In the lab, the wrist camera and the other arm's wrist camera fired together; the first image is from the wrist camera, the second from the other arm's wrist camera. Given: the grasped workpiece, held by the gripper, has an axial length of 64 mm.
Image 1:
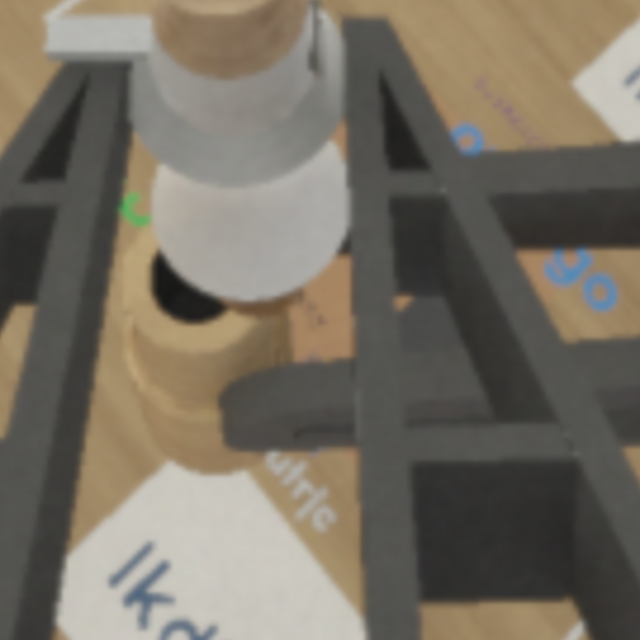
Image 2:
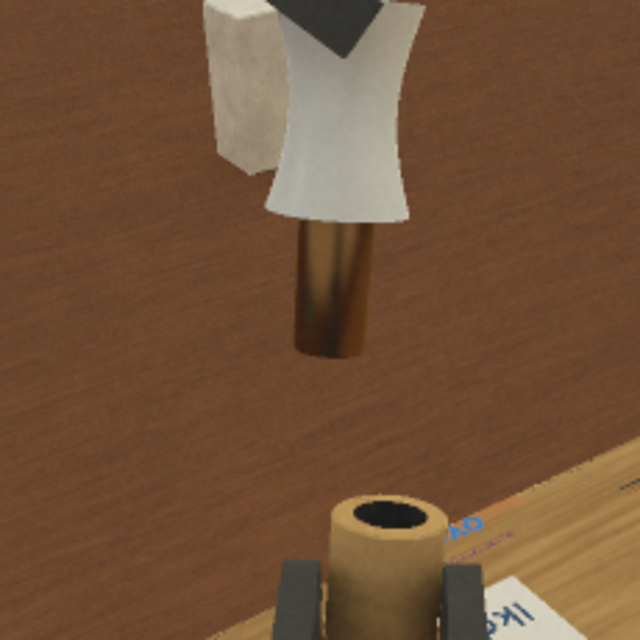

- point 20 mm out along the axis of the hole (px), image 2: (401, 379)
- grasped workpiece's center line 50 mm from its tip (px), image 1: (231, 29)
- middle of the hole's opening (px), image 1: (196, 275)
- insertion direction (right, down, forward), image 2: [-0.07, 0.93, 0.37]
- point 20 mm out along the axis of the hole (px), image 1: (183, 204)
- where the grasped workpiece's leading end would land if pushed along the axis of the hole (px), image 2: (319, 528)
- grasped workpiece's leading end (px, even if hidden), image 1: (259, 270)
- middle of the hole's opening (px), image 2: (390, 514)
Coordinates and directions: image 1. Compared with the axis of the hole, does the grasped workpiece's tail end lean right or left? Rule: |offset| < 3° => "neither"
neither
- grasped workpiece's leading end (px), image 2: (329, 349)
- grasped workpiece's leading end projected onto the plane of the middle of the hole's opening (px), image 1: (269, 356)
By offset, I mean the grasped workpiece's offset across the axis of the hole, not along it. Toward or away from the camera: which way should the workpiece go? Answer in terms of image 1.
Away from the camera
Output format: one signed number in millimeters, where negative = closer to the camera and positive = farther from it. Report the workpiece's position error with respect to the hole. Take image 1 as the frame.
-10.1
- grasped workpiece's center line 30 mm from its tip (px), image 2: (343, 106)
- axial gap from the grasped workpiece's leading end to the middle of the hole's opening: 25.1 mm
